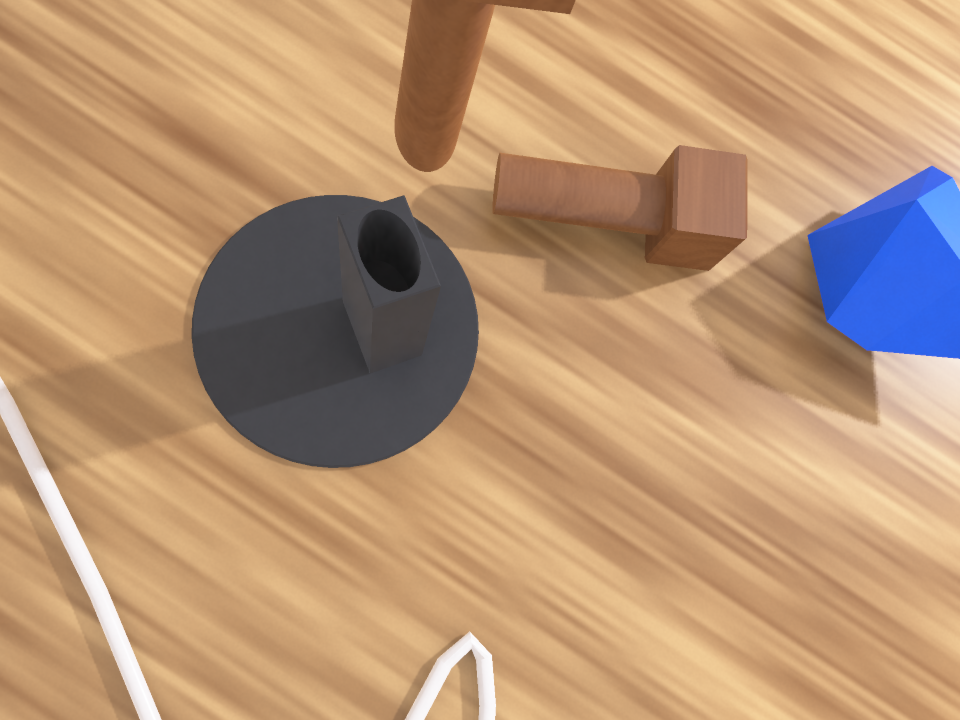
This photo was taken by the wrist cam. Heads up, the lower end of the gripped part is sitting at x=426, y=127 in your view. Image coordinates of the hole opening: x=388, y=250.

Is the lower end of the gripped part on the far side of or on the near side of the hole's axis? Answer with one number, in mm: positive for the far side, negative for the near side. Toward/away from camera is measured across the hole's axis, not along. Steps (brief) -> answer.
Bottom at x=426, y=127, hole at x=388, y=250
Gap along the axis ≈ 30.9 mm
Pushed straight in, it lands at x=416, y=197
Its miss has a component of 55.7 px to the far side
Scale that way ≈ 4.3 px/mm
Offset = 55.7 / 4.3 = 13.0 mm
Answer: 13.0

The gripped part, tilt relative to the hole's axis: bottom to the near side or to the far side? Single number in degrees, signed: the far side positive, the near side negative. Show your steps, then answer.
If it were straight, the gripped part would be seen about 29° from end-on
It's seen about 33° from end-on
Its back end leans 33 - 29 = 4° to the far side, so its bottom points to the near side
Answer: -4

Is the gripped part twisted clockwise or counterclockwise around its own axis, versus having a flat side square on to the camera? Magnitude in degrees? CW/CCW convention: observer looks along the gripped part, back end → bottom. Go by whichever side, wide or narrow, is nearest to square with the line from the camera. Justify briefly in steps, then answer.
Across its bottom, its midline runs from x=394, y=123 to x=457, y=130
Square to the camera, that would run from x=395, y=119 to x=457, y=134
So it's rolled about 9° counterclockwise
Answer: 9° counterclockwise

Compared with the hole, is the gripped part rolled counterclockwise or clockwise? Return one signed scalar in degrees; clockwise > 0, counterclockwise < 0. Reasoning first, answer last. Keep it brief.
Across its bottom, its midline runs from x=394, y=123 to x=457, y=130
Matched to the hole, that would run from x=396, y=134 to x=455, y=119
So it's rolled about 23° clockwise
Answer: 23
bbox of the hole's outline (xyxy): [357, 209, 420, 291]
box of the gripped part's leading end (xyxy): [394, 83, 457, 171]
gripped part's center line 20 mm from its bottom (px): x=440, y=59
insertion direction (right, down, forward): [-0.13, 0.24, 0.96]
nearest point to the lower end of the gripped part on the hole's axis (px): x=394, y=188
